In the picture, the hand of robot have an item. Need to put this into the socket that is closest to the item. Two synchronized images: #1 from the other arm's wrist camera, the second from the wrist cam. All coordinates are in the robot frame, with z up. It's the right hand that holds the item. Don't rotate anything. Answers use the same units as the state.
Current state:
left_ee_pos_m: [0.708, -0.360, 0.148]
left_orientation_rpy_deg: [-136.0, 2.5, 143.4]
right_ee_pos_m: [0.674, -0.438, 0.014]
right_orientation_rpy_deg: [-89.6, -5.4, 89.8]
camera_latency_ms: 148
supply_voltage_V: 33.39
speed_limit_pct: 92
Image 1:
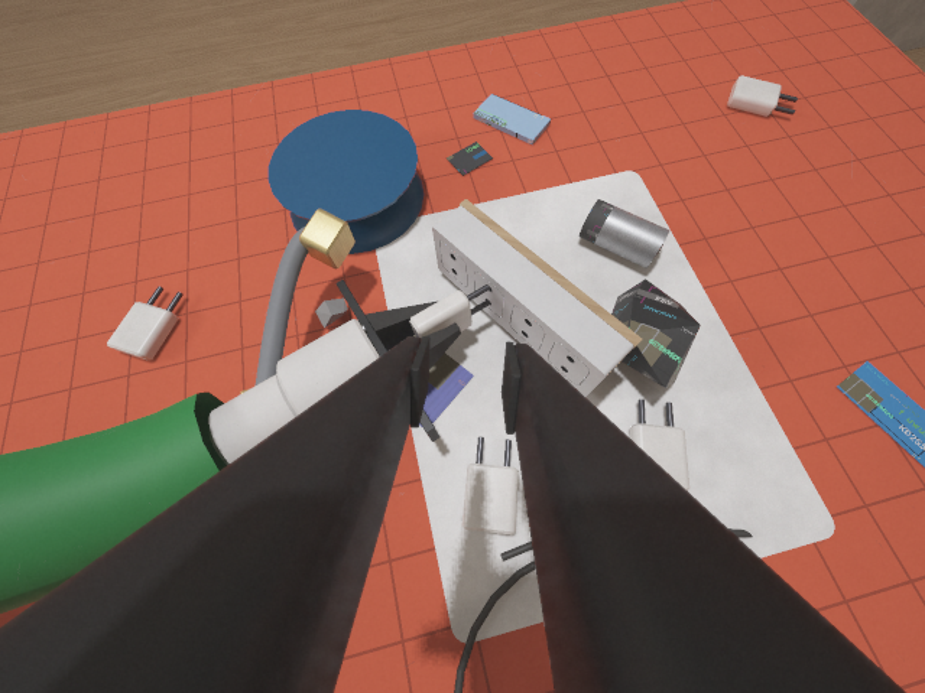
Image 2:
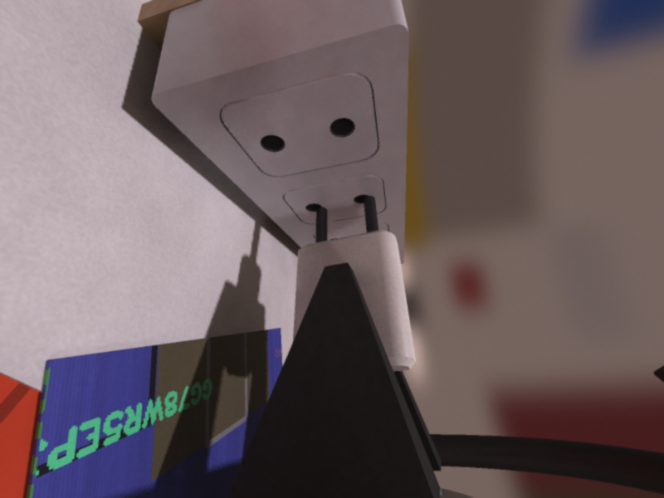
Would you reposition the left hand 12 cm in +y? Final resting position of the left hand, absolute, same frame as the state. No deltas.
[0.708, -0.240, 0.148]
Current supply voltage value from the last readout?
33.39 V
